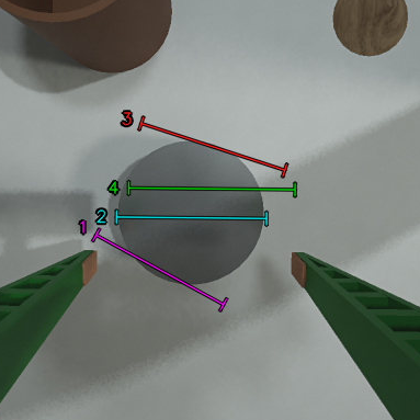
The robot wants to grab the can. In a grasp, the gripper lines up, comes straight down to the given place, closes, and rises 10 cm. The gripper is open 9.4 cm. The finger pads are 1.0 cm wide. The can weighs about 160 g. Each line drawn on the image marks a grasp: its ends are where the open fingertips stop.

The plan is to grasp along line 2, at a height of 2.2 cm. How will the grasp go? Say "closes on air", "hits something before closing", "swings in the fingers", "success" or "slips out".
success
